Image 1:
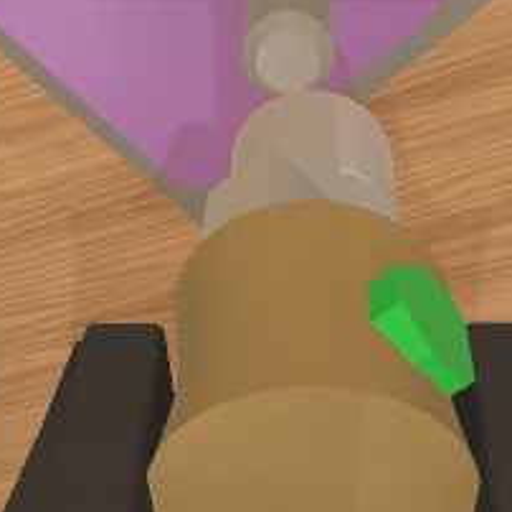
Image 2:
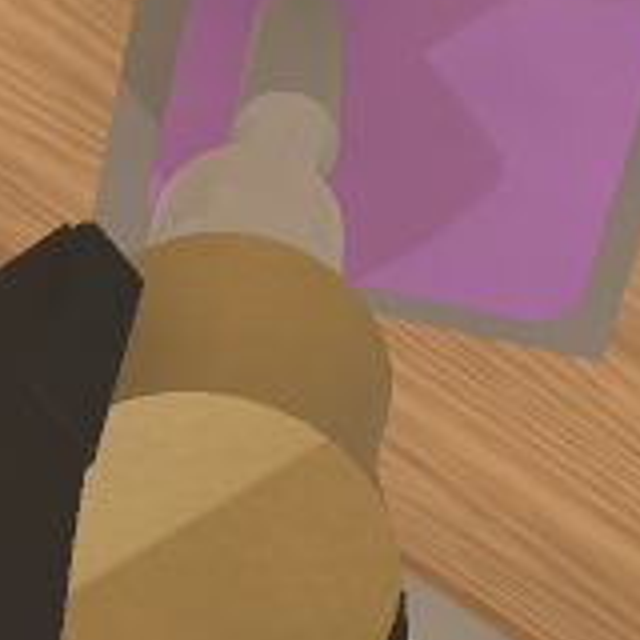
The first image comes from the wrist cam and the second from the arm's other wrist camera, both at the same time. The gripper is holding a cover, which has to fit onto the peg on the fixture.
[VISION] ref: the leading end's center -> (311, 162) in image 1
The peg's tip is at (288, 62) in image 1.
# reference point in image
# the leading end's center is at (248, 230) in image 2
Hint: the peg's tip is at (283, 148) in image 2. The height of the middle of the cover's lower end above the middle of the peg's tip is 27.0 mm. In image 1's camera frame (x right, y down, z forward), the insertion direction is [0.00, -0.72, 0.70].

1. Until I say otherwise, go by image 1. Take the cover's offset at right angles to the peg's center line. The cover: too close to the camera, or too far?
Too close
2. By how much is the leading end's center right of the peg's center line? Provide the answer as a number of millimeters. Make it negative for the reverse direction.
3.3
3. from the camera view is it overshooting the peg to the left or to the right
to the right
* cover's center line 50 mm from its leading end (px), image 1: (312, 482)
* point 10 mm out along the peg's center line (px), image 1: (287, 97)
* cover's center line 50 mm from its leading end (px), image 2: (200, 550)
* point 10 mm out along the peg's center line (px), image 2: (279, 183)
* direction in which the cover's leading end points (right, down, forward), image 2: [0.05, -0.27, 0.96]
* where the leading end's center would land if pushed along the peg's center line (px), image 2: (263, 130)
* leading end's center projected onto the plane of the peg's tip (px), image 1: (311, 59)
